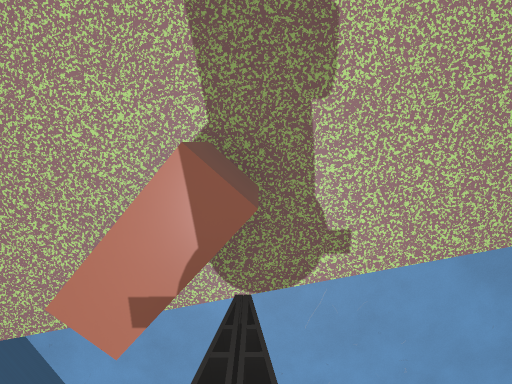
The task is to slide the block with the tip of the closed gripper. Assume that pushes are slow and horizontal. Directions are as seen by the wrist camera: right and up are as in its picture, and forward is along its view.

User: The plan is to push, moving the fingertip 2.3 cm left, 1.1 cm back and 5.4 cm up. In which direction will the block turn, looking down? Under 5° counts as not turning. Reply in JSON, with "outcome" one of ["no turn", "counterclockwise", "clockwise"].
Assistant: {"outcome": "counterclockwise"}

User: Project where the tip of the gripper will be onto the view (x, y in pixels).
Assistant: [191, 200]

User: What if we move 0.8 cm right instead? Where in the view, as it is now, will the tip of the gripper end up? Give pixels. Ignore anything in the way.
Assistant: [259, 308]

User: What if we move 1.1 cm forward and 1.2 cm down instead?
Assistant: [244, 321]

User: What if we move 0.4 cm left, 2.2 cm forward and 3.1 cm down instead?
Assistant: [239, 344]

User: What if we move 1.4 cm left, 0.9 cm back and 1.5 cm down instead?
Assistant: [211, 351]
